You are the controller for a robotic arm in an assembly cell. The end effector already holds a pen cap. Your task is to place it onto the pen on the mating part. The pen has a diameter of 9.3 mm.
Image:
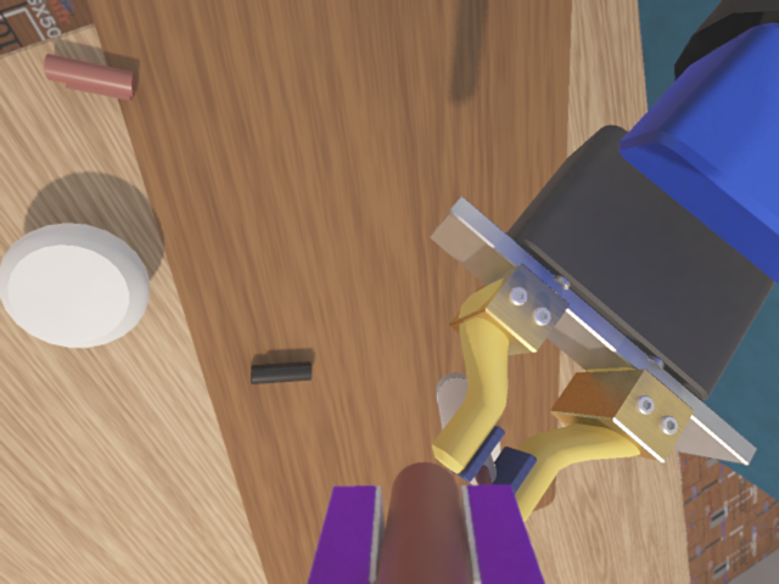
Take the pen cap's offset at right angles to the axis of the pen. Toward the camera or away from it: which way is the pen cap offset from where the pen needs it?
Toward
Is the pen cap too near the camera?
Yes
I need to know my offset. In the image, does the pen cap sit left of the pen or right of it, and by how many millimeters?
Left of it, 13.5 mm
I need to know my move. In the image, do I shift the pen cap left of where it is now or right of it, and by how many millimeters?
Right of it, 13.5 mm
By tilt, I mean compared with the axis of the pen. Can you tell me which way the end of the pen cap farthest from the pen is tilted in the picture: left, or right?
Left
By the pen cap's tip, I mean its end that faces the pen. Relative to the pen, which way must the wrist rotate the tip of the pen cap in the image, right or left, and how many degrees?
Left, 2 degrees
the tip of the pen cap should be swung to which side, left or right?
left
